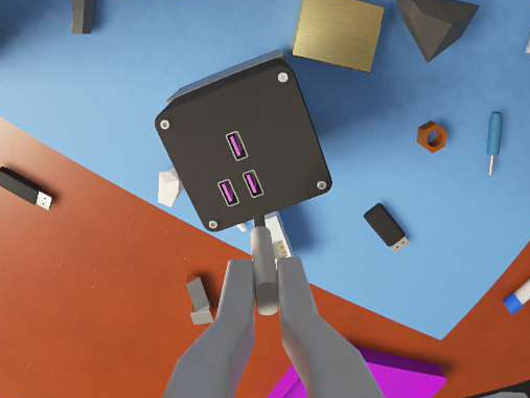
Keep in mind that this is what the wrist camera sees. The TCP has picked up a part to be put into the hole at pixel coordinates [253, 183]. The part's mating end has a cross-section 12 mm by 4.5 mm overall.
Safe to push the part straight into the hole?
No. Tilt the part's back end 2° to the left and 3° nearer to the camera, pivoting on its tip. Twist it 19° anticlockwise, as seen from its back end. Shift the part 2.1 mm to the left and 7.5 mm nearer to the camera. Then guide it straight in.

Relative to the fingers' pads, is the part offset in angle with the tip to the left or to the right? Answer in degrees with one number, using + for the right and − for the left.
-3

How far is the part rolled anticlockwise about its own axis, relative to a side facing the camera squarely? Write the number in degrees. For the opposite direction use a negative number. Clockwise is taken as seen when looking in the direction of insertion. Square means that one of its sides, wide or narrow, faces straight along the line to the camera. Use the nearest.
-3

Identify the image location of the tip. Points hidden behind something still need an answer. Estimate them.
(259, 226)

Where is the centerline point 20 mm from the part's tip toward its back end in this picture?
(262, 254)

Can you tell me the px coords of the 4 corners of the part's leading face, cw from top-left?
(253, 214), (264, 214), (265, 238), (254, 239)

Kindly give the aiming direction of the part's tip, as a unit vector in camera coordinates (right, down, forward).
[-0.10, -0.43, 0.90]

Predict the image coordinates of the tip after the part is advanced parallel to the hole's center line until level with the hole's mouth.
(257, 198)
